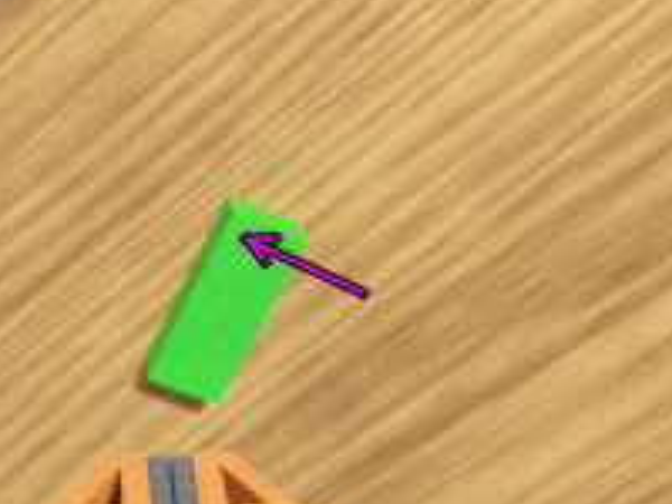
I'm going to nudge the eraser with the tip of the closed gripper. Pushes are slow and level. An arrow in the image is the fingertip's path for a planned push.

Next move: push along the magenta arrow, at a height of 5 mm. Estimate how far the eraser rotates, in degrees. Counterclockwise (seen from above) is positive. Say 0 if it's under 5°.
41
